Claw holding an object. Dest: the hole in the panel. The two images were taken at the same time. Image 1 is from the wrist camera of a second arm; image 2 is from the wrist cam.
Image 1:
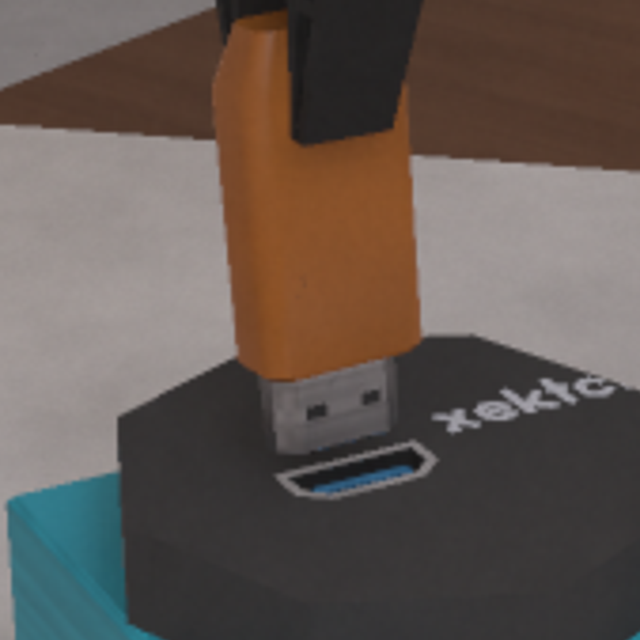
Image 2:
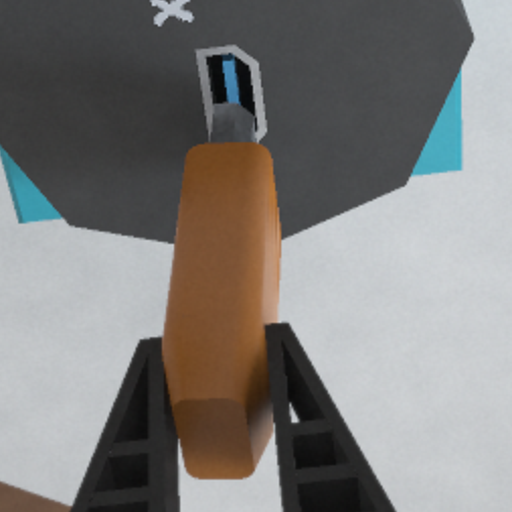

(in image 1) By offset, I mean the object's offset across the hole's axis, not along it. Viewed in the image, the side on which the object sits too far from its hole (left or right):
Left
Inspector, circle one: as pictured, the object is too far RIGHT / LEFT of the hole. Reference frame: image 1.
Left
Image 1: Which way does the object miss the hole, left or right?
left
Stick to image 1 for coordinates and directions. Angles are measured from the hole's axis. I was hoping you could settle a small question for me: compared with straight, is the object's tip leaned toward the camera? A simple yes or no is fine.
Yes
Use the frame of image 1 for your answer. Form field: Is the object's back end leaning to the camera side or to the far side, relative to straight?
The back end leans 5° to the far side.
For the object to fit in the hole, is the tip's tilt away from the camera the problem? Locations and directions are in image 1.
No
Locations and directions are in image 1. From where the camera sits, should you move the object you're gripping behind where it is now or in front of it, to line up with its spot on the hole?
Behind
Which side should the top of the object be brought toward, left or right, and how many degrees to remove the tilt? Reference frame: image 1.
Right, 5°
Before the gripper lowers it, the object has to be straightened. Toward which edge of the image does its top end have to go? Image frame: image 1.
Right
